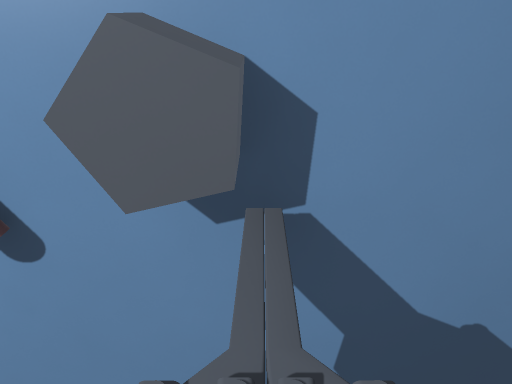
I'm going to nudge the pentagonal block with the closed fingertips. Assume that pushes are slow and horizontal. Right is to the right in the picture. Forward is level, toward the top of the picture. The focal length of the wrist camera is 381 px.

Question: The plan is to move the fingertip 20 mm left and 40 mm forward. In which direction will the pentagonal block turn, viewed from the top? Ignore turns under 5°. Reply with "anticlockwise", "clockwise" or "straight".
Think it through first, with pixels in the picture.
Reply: The push goes from (264, 236) to (195, 113).
In the picture, it goes mostly up.
The center of mass is at (163, 113).
The push's line passes right of the center of mass.
Pushing up, right of the center of mass, turns it counterclockwise.
Answer: anticlockwise
